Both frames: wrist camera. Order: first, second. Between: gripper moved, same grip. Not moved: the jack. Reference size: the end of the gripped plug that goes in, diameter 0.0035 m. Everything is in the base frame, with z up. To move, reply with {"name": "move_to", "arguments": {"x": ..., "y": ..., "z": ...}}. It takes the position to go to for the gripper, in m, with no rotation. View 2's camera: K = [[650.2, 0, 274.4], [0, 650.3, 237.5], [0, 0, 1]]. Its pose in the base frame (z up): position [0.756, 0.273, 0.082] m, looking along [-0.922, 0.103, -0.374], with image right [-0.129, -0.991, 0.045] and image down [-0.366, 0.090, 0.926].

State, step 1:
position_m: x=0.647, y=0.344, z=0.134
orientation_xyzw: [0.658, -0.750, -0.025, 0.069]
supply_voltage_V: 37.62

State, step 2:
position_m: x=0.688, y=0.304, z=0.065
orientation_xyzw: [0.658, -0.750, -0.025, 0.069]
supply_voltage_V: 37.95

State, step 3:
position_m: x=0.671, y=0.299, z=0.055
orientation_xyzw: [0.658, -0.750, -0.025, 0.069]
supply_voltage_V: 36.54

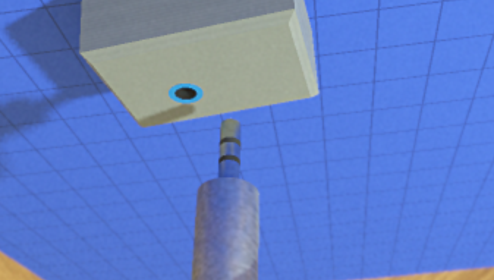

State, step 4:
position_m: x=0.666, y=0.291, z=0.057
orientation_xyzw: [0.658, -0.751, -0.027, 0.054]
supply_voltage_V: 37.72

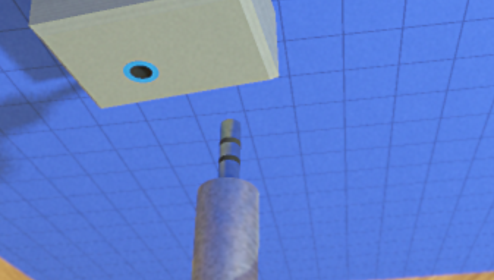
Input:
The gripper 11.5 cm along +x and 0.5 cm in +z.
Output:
{"name": "move_to", "arguments": {"x": 0.781, "y": 0.291, "z": 0.062}}
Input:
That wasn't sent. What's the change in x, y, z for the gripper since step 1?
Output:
x=0.019, y=-0.053, z=-0.077
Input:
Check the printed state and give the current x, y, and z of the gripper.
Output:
x=0.666, y=0.291, z=0.057
